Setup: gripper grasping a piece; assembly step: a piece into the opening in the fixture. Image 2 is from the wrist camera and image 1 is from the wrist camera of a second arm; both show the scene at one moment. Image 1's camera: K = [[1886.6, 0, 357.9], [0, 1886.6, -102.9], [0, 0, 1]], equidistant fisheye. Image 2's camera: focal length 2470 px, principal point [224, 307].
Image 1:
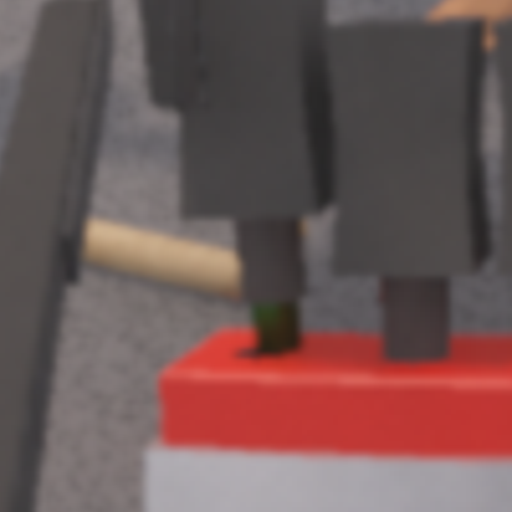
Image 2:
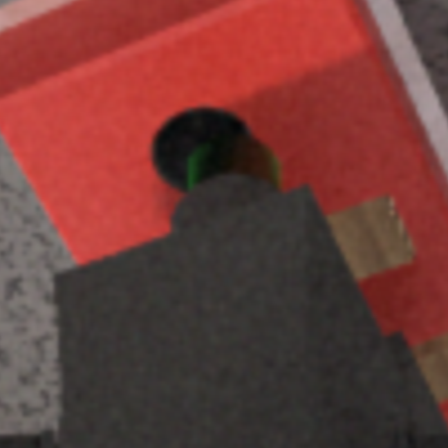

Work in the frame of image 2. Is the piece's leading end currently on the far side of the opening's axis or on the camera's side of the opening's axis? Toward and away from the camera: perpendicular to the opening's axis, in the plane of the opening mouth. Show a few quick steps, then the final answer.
Image 2: tip at [234, 171], opening at [203, 150]
Image 1: tip at [279, 348], opening at [259, 353]
Let g be the gap along the axis, d the offset away from image 2's camera, and s the offset to the right in image 2
s ≈ 2.3 mm
In image 2 it looks 2.0 mm out along the axis: 0.55 g + 0.84 d - 0.01 s = 2.0
In image 1 it looks 0.6 mm out along the axis: 0.98 g - 0.12 d + 0.18 s = 0.6
Solving: g = 0.4 mm, d = 2.1 mm
Answer: Far side
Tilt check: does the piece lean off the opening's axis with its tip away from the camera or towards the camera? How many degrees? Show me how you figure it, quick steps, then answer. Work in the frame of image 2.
If it were straight, the piece would be seen about 34° from end-on
It's seen about 33° from end-on
Its rear end leans 34 - 33 = 1° towards the camera, so its tip points away from the camera
Answer: 1° away
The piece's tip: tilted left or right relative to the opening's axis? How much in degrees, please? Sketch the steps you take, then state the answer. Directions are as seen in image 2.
Tip at [234, 171]
30 mm back along its center line: [235, 393]
If it were straight, that would be at [268, 396]
The difference has a component of 31.8 px left
At about 13.6 px/mm, that's 31.8 / 13.6 = 2.3 mm
Its rear end leans asin(2.3 / 30) = 4° that way, so its tip points right
Answer: 4° right
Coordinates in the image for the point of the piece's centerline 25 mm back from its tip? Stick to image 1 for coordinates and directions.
[264, 190]
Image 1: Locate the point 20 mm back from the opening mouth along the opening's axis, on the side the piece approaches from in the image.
[255, 225]
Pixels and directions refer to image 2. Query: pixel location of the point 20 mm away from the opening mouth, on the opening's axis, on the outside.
[222, 293]
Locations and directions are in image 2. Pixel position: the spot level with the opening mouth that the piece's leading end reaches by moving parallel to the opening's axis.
[233, 168]
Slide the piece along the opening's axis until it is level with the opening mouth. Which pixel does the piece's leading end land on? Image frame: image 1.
[279, 351]
